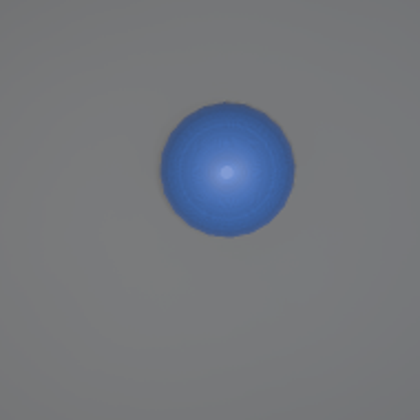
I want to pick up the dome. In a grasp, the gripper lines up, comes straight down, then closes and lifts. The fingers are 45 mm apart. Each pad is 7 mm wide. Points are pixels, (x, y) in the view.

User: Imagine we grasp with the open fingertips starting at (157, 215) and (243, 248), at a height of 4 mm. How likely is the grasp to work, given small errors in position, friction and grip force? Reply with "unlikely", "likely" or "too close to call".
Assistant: unlikely
